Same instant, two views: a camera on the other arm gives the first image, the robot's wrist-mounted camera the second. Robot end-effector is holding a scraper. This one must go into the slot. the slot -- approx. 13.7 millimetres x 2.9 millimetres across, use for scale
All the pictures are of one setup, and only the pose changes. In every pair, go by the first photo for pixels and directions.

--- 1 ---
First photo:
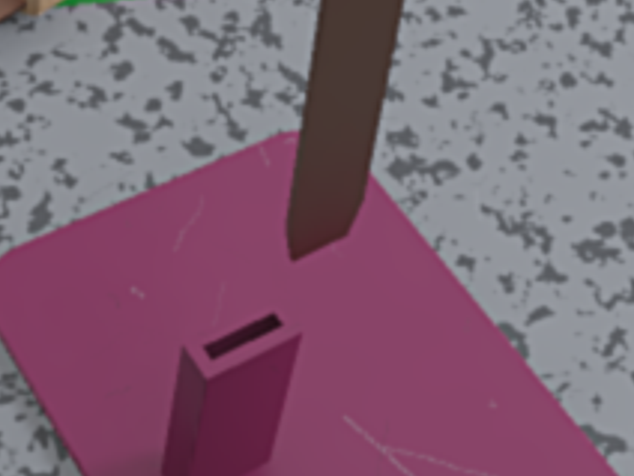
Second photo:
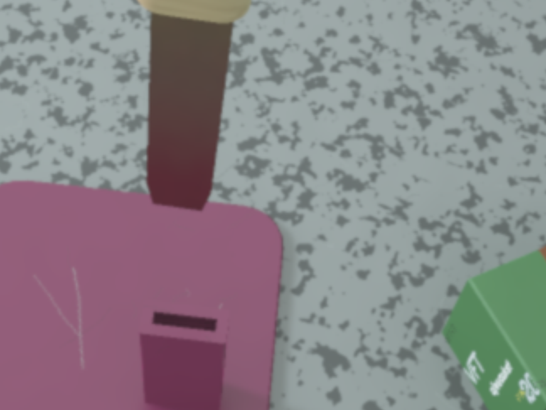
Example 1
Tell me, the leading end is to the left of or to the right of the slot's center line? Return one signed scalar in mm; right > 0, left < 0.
8.0
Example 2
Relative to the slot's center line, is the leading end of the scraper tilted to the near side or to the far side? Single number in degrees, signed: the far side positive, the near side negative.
1
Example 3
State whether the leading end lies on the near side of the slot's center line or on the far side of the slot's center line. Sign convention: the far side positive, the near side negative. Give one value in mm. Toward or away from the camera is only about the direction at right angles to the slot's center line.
-4.3
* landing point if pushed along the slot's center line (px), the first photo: [287, 371]
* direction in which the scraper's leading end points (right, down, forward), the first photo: [-0.05, 0.70, 0.71]

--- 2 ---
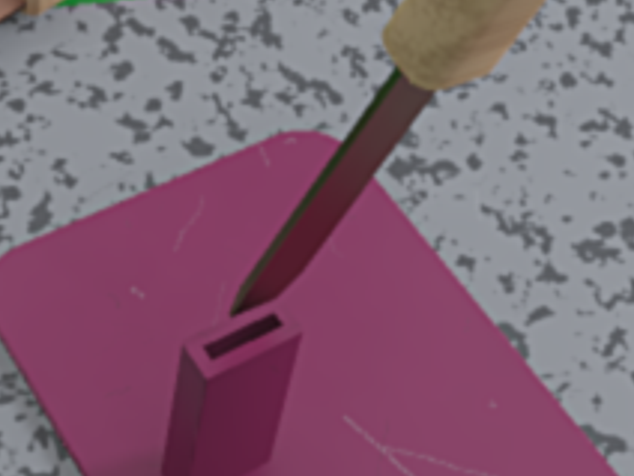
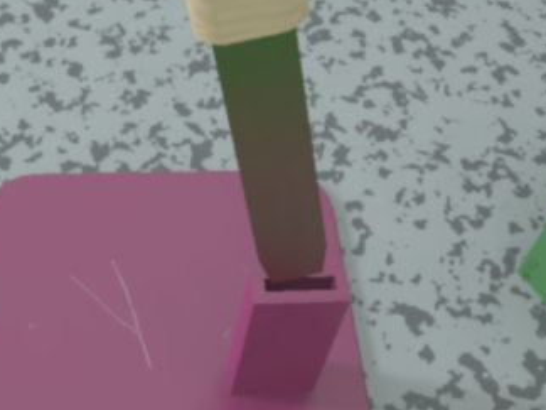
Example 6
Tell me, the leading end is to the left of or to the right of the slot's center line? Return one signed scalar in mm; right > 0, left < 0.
0.4
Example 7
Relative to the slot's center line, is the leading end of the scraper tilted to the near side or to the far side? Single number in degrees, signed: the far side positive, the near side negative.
-4
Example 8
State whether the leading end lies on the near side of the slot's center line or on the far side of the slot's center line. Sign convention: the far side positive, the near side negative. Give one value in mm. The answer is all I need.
2.1
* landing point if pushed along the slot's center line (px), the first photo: [248, 325]
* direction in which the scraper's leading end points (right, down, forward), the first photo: [-0.37, 0.67, 0.65]

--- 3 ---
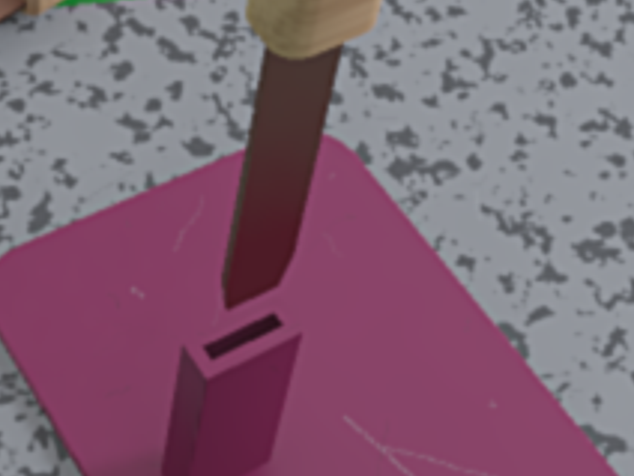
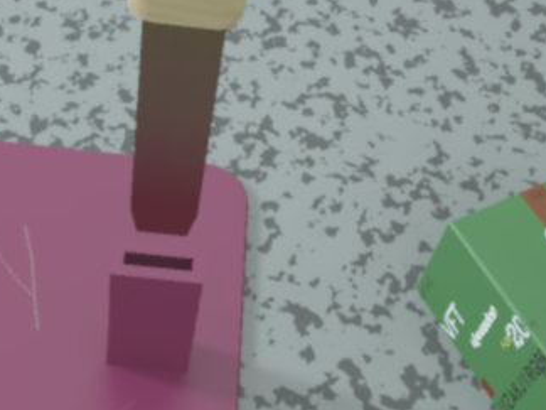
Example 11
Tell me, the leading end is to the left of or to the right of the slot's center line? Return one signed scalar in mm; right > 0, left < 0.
0.0
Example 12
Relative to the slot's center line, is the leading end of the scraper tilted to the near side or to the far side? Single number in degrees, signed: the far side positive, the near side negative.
0
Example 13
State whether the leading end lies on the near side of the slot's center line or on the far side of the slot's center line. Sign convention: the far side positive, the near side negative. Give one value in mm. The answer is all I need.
0.0
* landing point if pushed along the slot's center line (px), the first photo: [243, 336]
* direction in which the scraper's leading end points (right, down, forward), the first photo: [-0.10, 0.70, 0.70]

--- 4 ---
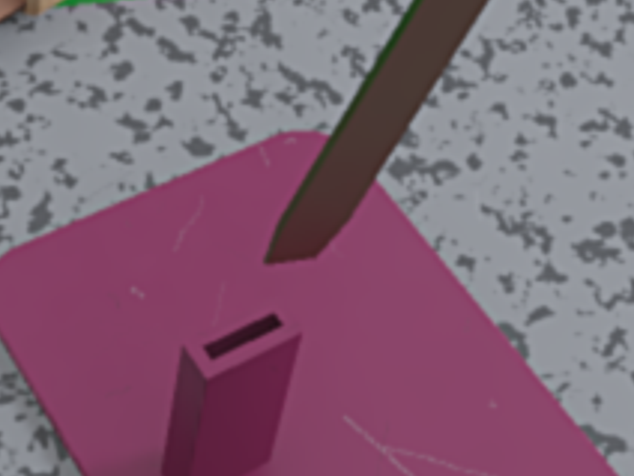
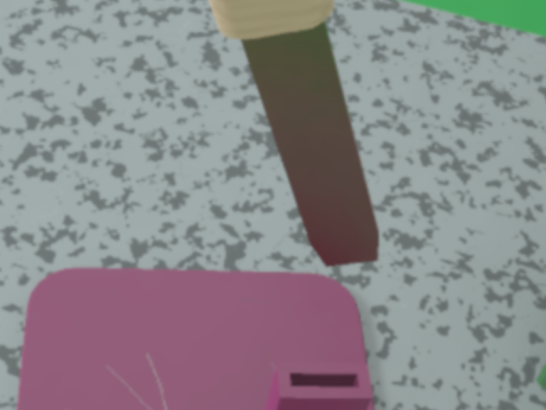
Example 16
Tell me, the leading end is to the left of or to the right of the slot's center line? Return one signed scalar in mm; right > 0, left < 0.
4.3
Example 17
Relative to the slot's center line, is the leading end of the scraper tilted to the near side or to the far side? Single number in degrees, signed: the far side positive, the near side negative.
-14
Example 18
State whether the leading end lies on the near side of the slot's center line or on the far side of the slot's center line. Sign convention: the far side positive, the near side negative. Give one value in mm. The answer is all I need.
-5.5
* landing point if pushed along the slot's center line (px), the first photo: [263, 371]
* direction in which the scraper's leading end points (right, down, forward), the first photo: [-0.39, 0.76, 0.52]

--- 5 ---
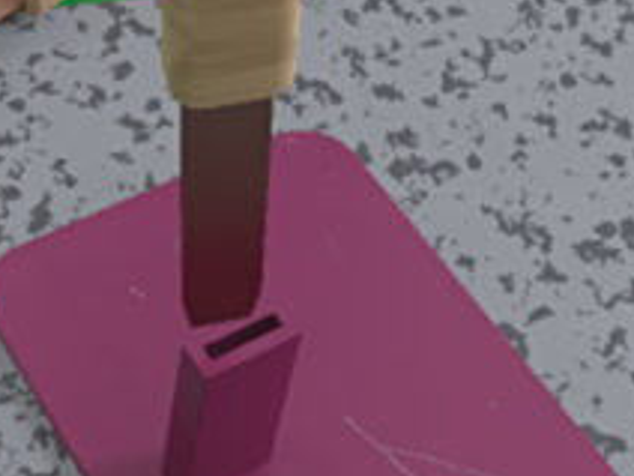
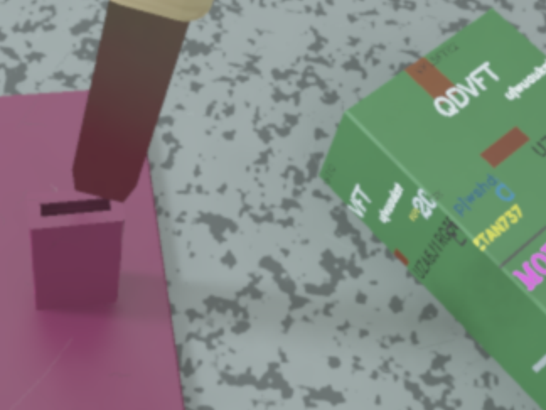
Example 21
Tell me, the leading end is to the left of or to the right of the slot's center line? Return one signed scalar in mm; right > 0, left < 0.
-4.0
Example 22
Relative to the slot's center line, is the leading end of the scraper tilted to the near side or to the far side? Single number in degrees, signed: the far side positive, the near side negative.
4
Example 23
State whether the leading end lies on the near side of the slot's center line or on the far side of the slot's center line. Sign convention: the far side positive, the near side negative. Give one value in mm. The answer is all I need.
-2.2
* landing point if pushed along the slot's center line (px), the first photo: [216, 342]
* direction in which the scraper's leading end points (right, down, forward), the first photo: [-0.01, 0.67, 0.75]
